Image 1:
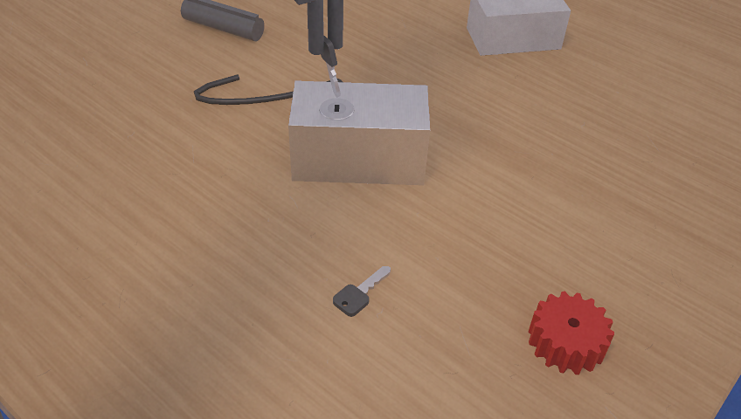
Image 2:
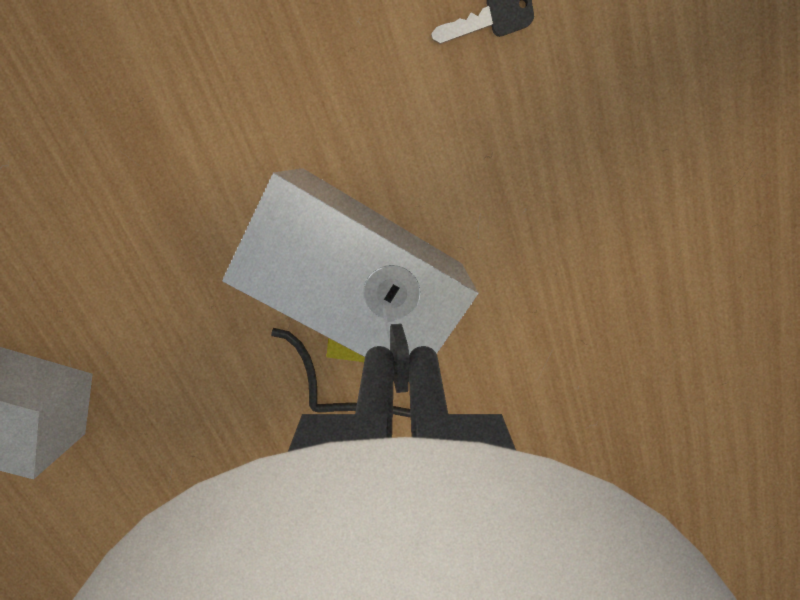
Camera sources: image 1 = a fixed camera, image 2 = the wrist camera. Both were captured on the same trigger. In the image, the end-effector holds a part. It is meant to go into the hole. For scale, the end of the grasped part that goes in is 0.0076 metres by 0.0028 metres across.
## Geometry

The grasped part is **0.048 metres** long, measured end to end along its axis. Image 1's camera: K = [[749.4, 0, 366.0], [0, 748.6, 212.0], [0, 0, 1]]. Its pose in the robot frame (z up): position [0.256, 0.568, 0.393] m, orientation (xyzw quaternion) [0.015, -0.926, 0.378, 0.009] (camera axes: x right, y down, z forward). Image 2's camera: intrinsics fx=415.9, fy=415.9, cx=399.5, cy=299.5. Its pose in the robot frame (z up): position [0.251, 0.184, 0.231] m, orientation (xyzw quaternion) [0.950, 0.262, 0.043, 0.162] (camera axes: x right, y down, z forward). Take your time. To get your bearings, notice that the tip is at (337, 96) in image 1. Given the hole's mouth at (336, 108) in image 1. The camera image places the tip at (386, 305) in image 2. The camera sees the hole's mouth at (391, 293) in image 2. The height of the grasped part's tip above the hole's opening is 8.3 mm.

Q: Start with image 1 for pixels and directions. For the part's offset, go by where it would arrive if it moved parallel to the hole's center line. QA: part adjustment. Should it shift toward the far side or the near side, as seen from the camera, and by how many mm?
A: Near side, 3.6 mm
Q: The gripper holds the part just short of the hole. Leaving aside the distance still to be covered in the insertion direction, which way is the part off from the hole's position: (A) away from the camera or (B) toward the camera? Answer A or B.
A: A
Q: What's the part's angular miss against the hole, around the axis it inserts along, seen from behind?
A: 31 degrees counterclockwise
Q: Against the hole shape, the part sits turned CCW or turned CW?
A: CCW
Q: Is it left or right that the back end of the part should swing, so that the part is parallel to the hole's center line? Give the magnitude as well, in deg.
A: right, 11 degrees
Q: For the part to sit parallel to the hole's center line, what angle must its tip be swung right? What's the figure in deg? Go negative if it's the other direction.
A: -11
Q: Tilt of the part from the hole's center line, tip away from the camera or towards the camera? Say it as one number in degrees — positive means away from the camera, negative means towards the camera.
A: -3
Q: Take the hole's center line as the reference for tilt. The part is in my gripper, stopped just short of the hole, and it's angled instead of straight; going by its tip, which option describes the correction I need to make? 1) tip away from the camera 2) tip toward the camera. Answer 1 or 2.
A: 1
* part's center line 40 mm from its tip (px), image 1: (326, 48)
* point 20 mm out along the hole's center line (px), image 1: (336, 85)
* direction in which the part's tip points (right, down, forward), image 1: [0.17, 0.72, 0.67]
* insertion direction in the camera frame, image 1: [-0.03, 0.70, 0.71]
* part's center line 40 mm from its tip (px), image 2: (399, 360)
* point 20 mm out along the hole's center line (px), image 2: (390, 309)
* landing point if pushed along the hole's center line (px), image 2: (386, 299)
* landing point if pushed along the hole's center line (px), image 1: (337, 105)
